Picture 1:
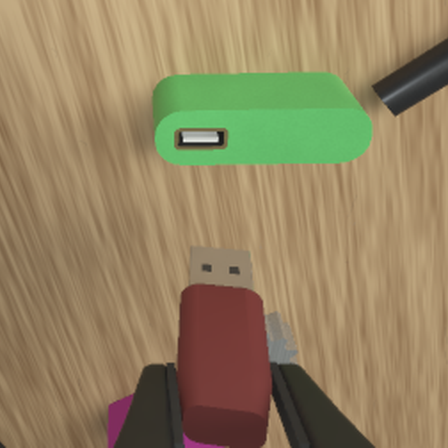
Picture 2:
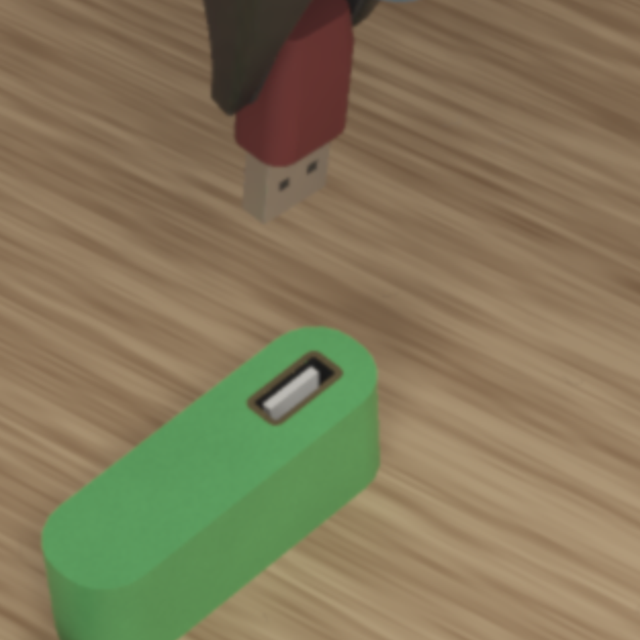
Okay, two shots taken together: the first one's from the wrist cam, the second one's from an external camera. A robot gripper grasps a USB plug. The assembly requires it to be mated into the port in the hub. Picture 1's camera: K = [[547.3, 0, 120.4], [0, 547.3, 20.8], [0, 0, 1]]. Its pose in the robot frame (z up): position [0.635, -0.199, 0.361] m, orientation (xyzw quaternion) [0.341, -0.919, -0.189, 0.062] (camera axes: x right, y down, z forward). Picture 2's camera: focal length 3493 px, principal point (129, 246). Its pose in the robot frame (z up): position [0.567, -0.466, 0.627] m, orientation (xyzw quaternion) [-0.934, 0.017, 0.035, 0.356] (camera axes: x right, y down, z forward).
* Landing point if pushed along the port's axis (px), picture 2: (295, 381)
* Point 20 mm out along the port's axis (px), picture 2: (288, 297)
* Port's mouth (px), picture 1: (201, 139)
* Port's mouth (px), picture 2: (294, 387)
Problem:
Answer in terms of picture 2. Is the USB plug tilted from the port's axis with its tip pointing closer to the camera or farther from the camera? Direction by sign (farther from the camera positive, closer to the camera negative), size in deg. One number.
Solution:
-4
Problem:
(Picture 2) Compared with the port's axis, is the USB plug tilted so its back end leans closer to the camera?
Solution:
No
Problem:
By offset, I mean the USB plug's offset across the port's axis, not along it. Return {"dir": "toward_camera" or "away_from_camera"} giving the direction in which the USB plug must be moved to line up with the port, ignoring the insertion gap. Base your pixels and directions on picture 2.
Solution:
{"dir": "toward_camera"}
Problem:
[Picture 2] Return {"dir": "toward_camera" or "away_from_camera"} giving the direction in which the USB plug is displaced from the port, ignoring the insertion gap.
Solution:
{"dir": "away_from_camera"}
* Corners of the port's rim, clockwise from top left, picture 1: (178, 131), (224, 131), (223, 146), (178, 146)
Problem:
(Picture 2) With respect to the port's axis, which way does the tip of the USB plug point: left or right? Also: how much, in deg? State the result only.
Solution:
Left, 6°
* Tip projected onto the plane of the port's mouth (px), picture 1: (197, 141)
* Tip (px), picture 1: (219, 255)
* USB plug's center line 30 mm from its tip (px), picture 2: (298, 31)
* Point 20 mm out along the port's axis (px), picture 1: (211, 188)
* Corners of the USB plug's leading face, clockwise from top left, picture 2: (240, 208), (303, 169), (326, 186), (263, 226)
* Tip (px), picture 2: (283, 197)
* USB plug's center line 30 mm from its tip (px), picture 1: (223, 403)
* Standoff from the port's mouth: 39.6 mm
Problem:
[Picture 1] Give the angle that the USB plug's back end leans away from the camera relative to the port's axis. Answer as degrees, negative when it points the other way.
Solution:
-3
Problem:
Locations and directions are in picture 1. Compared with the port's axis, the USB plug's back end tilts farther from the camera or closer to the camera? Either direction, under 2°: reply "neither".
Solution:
Closer
